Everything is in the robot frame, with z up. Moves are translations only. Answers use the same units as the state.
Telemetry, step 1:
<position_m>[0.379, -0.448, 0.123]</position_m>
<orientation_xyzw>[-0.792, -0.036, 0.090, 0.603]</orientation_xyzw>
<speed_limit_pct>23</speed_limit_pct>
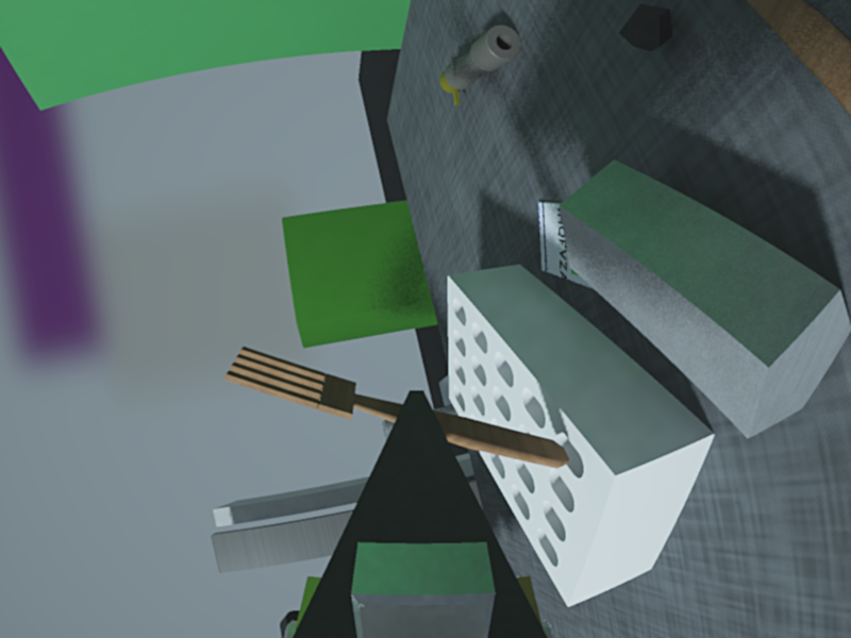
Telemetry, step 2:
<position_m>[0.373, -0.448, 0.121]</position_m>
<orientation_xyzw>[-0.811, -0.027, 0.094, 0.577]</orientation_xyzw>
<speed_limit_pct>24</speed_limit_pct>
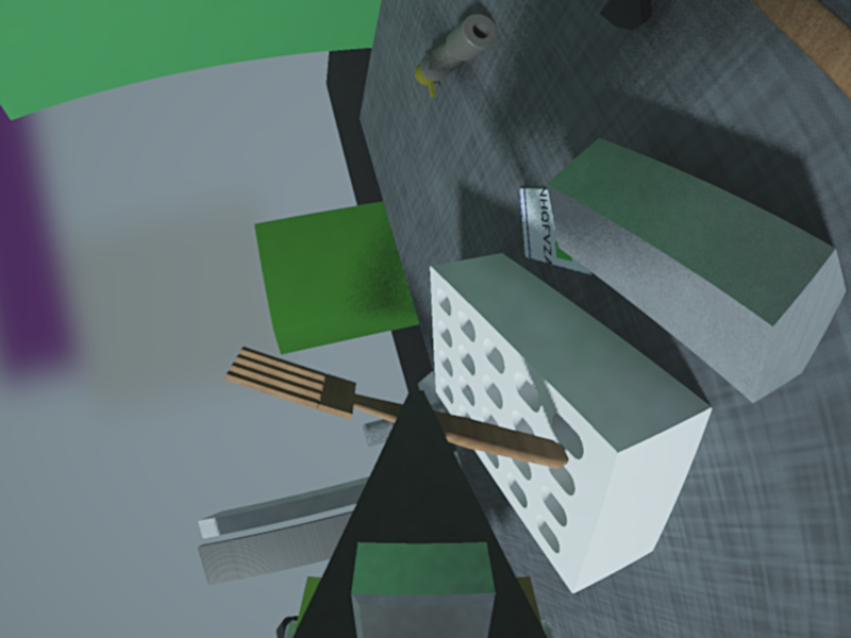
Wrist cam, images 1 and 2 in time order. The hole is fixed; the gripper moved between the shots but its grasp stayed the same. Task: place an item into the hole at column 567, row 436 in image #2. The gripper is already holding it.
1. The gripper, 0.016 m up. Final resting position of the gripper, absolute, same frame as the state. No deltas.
[0.373, -0.448, 0.137]

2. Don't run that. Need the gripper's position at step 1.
[0.379, -0.448, 0.123]

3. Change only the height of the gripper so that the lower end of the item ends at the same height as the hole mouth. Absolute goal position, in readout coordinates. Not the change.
[0.373, -0.448, 0.119]

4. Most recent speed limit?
24%
